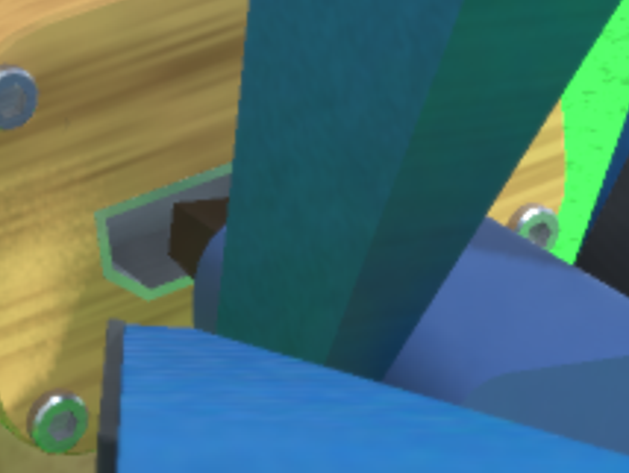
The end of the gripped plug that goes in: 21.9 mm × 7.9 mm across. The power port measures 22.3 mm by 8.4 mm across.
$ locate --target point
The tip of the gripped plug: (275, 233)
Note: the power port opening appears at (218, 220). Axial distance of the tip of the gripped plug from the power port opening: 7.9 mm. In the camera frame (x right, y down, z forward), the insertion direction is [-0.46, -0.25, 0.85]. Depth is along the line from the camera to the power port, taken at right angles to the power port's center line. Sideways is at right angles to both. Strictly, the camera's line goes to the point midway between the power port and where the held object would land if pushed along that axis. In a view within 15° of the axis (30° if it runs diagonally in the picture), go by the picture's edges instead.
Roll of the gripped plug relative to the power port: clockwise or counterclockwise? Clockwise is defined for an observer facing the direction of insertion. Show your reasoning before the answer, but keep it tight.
Across its tip, its midline runs from (270, 275) to (280, 191)
Matched to the power port, that would run from (280, 273) to (270, 193)
So it's rolled about 14° clockwise
So: clockwise
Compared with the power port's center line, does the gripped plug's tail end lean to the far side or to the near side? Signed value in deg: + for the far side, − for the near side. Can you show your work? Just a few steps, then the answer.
If it were straight, the gripped plug would be seen about 39° from end-on
It's seen about 39° from end-on
Its tail end leans 39 - 39 = 0°
So: 0
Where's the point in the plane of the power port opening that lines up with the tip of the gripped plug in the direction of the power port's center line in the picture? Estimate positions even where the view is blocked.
(229, 202)
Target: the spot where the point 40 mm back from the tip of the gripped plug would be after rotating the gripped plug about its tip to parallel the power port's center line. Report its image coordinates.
(558, 420)
